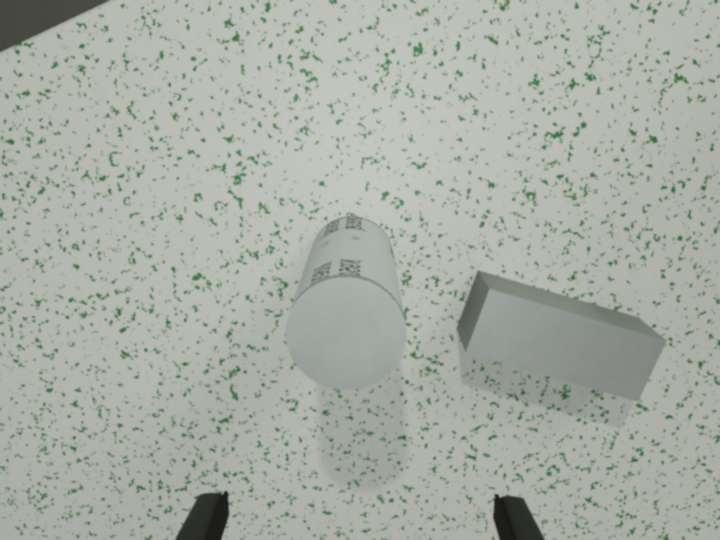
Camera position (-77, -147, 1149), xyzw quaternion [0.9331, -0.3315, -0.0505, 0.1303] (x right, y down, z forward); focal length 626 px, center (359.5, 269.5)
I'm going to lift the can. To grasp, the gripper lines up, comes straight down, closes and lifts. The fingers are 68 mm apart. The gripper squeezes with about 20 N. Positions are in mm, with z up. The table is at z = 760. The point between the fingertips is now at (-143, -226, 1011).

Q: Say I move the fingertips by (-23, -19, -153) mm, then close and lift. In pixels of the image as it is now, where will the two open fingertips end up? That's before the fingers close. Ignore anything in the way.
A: (283, 360) and (418, 361)

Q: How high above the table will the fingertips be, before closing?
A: 99 mm

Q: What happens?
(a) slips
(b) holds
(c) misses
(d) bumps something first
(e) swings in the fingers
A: a
